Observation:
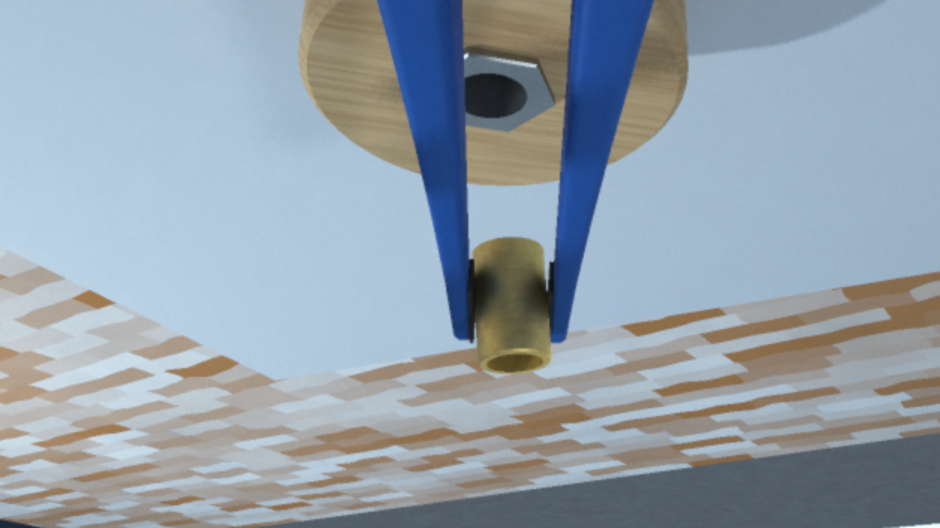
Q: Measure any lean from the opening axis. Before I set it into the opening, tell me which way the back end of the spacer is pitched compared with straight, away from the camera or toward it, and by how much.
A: Away from the camera by 2.0°
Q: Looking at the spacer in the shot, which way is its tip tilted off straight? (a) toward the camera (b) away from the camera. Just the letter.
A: a
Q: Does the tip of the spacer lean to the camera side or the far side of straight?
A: It leans to the camera side, by 2.0°.
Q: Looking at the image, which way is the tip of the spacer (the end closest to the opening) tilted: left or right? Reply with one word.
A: left
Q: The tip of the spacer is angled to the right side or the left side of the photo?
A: It is angled to the left side.
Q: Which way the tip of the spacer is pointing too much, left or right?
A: It points too much to the left.
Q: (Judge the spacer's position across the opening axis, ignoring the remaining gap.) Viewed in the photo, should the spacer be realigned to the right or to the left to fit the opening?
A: Left
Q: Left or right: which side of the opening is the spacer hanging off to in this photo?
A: right
